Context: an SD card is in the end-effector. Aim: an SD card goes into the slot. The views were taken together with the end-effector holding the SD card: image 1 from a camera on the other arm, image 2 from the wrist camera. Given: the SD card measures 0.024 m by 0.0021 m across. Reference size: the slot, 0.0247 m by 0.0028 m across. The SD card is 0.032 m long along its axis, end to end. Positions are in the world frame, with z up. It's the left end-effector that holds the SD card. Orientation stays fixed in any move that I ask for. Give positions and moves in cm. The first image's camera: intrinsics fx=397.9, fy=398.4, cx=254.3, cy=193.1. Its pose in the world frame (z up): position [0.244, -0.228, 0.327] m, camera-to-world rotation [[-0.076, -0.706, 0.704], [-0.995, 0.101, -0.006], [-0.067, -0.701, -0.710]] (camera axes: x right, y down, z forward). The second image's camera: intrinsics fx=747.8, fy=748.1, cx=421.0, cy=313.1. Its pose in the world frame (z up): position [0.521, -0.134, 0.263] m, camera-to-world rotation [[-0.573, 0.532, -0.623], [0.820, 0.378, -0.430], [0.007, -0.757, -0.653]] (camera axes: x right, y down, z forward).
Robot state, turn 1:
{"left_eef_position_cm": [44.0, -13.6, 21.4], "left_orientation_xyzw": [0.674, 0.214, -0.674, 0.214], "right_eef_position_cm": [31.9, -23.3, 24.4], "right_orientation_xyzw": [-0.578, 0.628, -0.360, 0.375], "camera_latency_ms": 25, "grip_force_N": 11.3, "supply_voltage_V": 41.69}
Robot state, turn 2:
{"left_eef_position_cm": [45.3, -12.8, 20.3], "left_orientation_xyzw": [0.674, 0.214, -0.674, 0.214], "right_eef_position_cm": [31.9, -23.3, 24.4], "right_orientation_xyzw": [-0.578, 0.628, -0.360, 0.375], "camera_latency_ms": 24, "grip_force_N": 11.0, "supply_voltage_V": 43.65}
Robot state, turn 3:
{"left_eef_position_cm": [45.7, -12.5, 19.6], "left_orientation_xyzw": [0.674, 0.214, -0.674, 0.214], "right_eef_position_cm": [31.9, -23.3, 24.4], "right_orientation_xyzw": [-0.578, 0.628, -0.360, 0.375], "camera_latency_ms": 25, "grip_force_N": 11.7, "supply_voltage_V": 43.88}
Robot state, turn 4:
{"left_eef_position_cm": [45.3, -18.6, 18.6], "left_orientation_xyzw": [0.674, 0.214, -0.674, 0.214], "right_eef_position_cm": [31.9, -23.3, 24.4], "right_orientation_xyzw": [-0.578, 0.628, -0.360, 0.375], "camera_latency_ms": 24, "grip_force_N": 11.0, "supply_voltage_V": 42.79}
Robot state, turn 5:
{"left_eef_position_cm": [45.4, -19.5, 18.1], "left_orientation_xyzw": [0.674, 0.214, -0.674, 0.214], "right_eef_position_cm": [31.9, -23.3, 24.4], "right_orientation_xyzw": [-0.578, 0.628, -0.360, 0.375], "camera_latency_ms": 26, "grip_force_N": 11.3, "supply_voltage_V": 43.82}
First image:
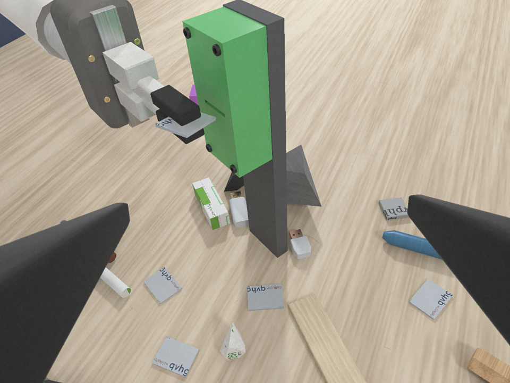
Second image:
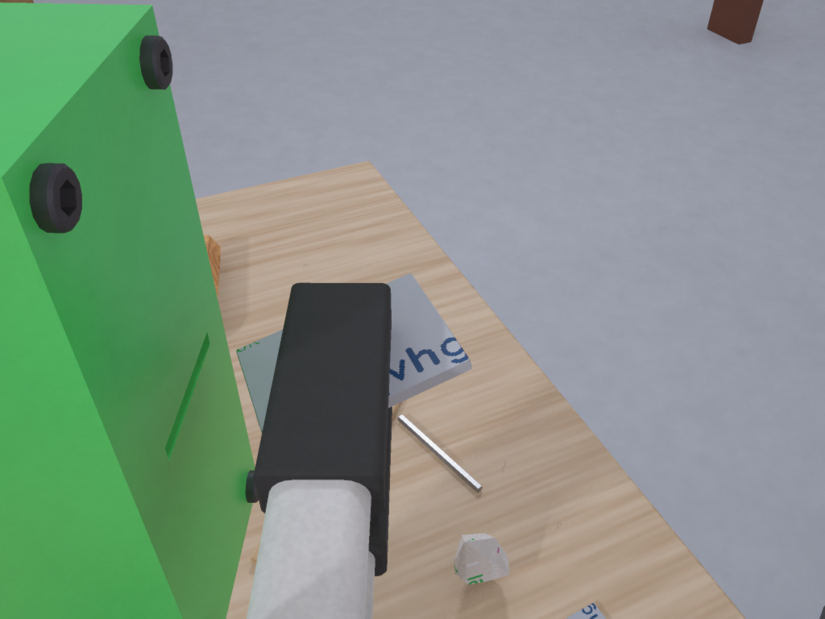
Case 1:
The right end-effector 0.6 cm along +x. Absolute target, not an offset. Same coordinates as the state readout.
[32.5, -23.3, 24.4]
